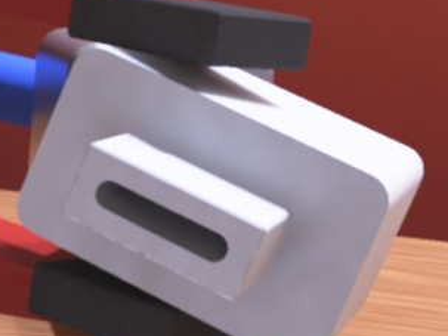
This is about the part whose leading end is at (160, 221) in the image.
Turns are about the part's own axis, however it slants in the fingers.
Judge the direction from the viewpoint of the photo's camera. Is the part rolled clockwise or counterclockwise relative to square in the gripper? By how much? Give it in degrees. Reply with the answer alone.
15.0 degrees clockwise
